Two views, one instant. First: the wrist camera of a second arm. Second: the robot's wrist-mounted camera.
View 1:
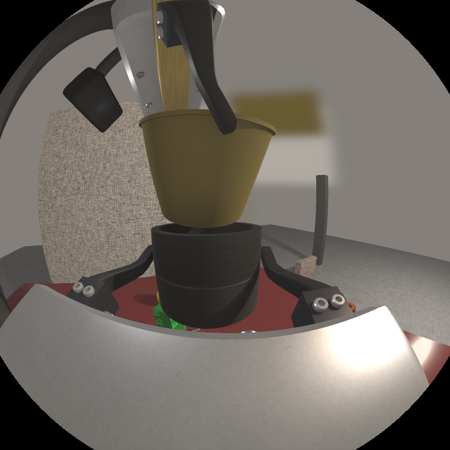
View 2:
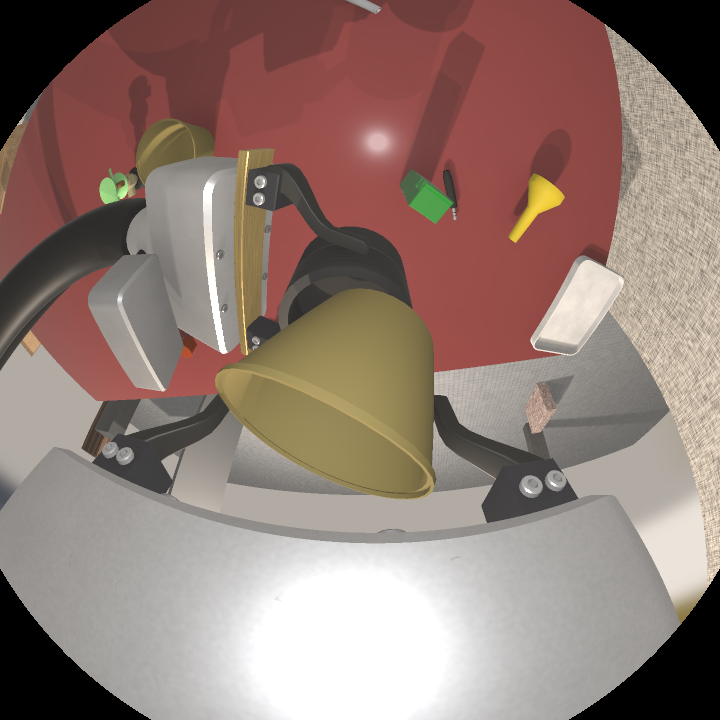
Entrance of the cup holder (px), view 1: x=206, y=226
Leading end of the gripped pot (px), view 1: x=201, y=209
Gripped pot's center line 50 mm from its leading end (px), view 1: x=207, y=130
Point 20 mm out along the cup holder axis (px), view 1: x=206, y=191
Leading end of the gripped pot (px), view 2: x=373, y=340
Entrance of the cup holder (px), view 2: x=345, y=327
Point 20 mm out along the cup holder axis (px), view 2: x=342, y=359
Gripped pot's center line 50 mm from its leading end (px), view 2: x=319, y=442
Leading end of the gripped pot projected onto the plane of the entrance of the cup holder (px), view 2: x=373, y=325
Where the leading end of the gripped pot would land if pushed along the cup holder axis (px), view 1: x=202, y=223

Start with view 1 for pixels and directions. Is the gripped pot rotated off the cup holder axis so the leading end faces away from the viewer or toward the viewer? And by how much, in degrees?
Away, 21°

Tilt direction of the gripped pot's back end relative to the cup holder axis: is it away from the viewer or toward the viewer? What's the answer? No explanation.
Toward

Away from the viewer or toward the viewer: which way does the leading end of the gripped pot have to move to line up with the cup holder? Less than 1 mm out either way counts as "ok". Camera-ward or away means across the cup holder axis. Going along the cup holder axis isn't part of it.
Toward

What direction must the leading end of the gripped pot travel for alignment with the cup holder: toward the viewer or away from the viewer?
Toward

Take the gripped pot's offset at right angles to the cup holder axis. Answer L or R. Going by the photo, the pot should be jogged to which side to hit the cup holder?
R

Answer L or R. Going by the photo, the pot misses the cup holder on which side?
L

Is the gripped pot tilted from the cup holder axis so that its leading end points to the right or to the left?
Left

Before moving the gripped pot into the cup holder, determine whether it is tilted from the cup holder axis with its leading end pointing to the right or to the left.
Left

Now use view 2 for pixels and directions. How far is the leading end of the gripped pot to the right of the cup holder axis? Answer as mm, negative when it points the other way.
12.8

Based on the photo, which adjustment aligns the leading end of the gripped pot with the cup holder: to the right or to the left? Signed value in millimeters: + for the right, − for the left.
-12.8
